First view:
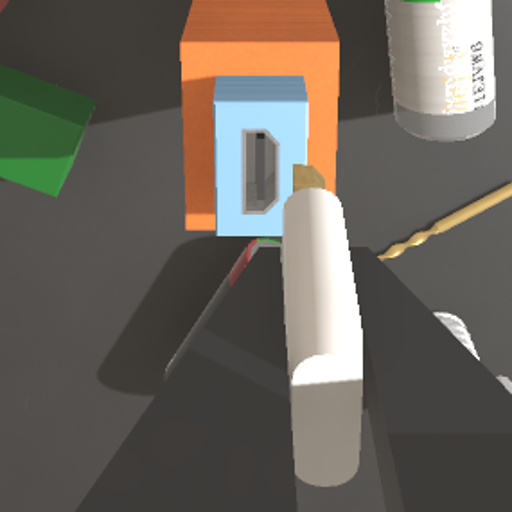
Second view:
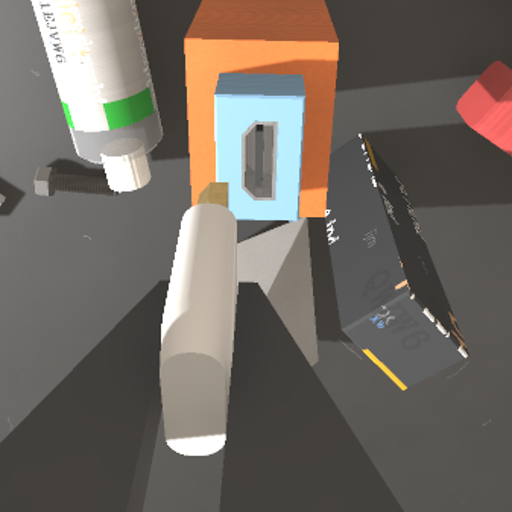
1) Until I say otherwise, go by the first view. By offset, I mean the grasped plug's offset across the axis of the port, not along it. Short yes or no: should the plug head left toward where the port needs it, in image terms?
Yes

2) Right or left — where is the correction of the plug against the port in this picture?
Left

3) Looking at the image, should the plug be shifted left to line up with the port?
Yes

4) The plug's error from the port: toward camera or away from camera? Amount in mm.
Toward camera, 2.3 mm.

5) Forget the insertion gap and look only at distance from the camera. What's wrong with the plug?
Too close to the camera.

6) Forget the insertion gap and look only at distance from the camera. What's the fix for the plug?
Move it away from the camera.

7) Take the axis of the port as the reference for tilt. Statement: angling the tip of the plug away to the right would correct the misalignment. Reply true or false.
false

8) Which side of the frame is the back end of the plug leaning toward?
Left
